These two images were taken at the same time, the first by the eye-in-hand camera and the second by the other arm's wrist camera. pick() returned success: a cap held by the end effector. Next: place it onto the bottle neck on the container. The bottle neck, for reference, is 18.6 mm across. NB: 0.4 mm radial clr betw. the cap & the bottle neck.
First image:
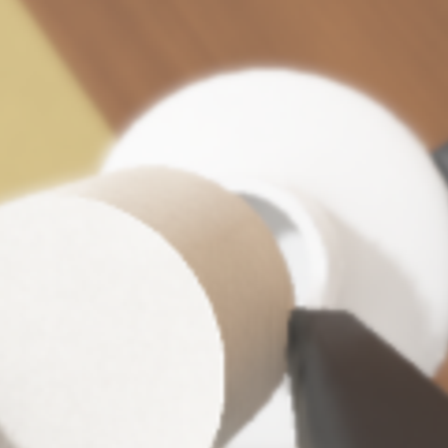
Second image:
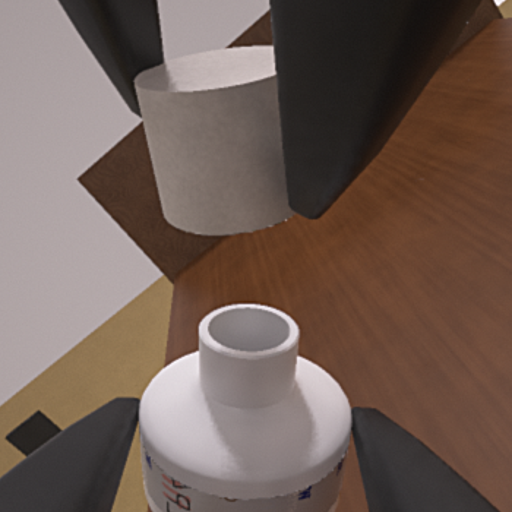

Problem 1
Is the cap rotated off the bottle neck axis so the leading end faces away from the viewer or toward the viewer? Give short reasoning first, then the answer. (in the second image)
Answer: If it were straight, the cap would be seen about 70° from end-on
It's seen about 66° from end-on
Its rear end leans 70 - 66 = 4° toward the viewer, so its leading end points away from the viewer
Answer: away
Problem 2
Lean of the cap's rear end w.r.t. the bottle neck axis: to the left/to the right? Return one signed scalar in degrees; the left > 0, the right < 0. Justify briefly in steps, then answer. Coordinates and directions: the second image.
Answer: Leading end at x=237, y=201
20 mm back along its center line: x=218, y=71
If it were straight, that would be at x=240, y=68
The difference has a component of 22.3 px to the left
At about 6.97 px/mm, that's 22.3 / 6.97 = 3.2 mm
Its rear end leans asin(3.2 / 20) = 9° that way, so its leading end points to the right
Answer: 9
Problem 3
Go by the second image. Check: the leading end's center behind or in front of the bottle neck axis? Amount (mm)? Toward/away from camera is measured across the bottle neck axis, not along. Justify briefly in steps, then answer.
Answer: Leading end at x=237, y=201, bottle neck at x=249, y=328
Gap along the axis ≈ 24.9 mm
Pushed straight on, it lands at x=233, y=331
Its miss has a component of 3.8 px toward the viewer
Scale that way ≈ 2.92 px/mm
Offset = 3.8 / 2.92 = 1.3 mm
Answer: 1.3 mm in front
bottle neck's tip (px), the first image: x=233, y=267
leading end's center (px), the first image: x=157, y=307
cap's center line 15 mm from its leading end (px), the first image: x=91, y=345
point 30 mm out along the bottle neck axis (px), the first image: x=163, y=277
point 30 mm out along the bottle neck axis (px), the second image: x=256, y=168
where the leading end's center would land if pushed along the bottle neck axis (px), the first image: x=216, y=294
